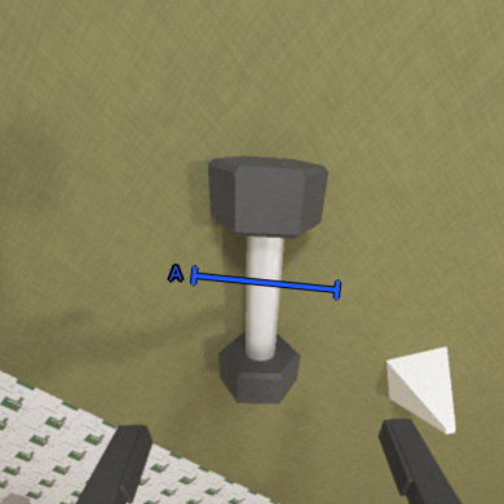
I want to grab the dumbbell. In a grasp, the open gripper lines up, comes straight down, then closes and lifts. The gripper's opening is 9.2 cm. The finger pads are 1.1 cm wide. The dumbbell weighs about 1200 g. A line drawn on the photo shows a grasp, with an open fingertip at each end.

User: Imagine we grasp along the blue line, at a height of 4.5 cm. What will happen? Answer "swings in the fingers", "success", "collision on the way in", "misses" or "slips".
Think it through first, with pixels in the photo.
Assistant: Open fingertips: (194, 275) and (337, 289)
Way in: clear.
Between the pads: nothing. They close 0.4 cm short of it.
Answer: misses
